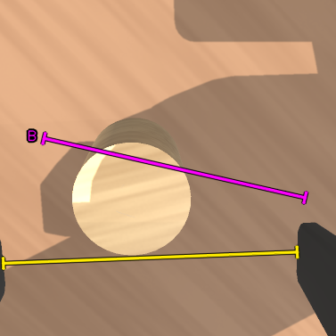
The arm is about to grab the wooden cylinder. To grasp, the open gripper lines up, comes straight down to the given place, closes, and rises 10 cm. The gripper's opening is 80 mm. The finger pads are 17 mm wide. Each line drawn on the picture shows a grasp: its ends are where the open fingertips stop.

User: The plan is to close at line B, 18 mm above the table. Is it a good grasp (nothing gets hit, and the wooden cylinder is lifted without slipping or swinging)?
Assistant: Yes.
